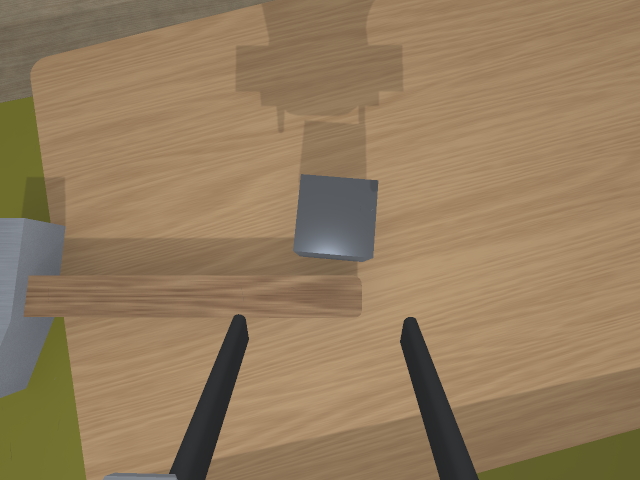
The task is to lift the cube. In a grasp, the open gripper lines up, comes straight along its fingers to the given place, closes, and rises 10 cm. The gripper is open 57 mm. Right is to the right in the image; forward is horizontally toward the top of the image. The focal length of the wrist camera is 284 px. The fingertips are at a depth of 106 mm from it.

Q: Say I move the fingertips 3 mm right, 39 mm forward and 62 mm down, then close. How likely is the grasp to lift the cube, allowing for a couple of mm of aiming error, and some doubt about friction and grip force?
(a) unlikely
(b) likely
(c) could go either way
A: c

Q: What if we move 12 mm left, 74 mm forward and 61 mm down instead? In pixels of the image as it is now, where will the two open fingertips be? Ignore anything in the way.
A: (258, 187) and (350, 187)

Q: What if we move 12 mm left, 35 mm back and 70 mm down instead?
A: (256, 365) and (351, 366)

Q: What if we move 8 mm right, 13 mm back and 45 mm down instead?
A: (285, 337) and (394, 338)

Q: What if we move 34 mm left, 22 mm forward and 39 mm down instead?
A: (203, 270) and (312, 271)
